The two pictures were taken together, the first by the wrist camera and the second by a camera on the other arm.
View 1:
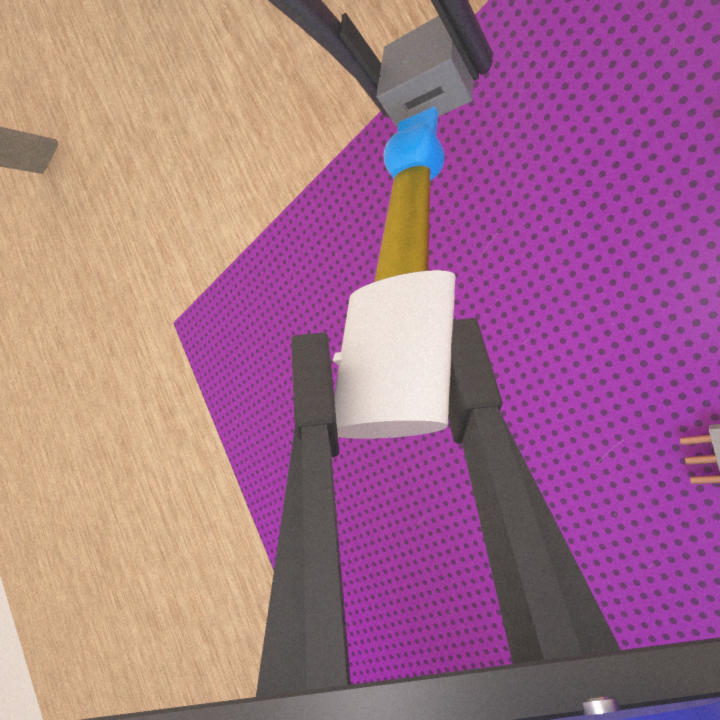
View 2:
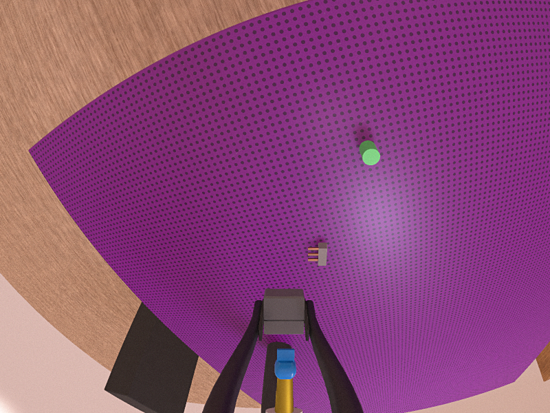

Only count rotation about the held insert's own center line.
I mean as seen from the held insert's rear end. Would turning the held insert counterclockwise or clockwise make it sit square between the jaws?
clockwise
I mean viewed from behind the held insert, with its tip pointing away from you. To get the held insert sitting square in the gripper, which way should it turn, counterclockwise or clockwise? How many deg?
32° clockwise
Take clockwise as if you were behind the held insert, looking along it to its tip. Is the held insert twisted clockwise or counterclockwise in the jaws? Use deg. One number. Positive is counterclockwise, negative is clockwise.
32
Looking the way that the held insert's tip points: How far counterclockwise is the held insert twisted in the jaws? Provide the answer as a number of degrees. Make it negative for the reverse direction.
32
